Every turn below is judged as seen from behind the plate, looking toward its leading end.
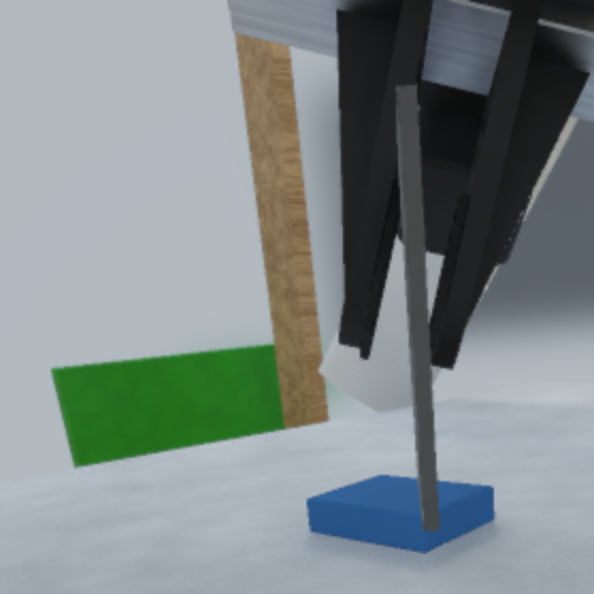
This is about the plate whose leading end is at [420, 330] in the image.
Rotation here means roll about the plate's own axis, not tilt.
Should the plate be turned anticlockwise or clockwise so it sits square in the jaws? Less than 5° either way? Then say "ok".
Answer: Anticlockwise
